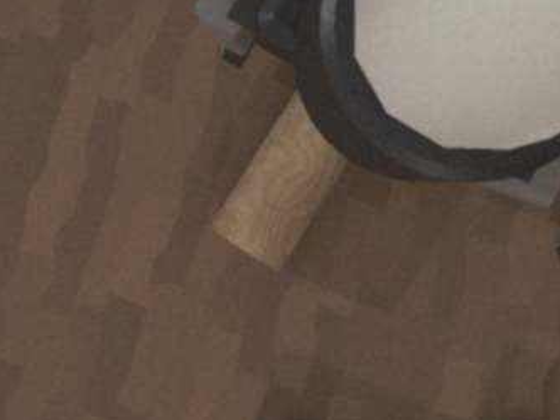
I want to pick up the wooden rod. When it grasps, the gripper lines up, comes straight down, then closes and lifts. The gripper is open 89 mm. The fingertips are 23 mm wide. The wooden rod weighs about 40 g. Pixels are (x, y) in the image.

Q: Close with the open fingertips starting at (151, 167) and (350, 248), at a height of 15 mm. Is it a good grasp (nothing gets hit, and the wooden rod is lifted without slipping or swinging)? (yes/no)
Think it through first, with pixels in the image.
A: Way in: clear.
The fingers overlap it by 19 mm from their tips.
Width at the pads: 39 mm
Once gripped, the pads press on it head-on.
Weight: about 40 g
Center of mass: (292, 172), 20 mm horizontally from the middle of where it's gripped
The pads can hold that.
Answer: yes
